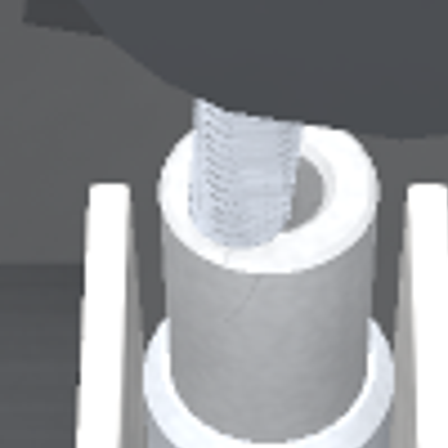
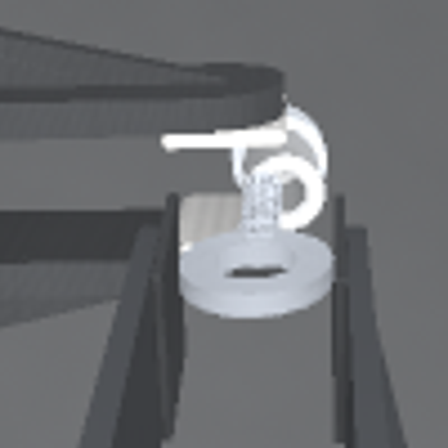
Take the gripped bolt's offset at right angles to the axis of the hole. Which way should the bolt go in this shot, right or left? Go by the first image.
It should go right.

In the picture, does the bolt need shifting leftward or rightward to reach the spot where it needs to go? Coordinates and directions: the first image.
It needs shifting rightward.

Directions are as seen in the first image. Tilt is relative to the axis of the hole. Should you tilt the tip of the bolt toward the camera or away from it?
toward

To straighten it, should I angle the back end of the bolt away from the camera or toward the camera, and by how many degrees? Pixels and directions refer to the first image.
Away from the camera, 4.5 degrees

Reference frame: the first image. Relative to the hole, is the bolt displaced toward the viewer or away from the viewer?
Toward the viewer

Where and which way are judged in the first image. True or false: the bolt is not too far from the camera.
True

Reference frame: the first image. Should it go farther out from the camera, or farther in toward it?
Farther out from the camera, 2.8 mm.

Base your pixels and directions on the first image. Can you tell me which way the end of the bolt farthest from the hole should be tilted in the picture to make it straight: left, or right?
Left
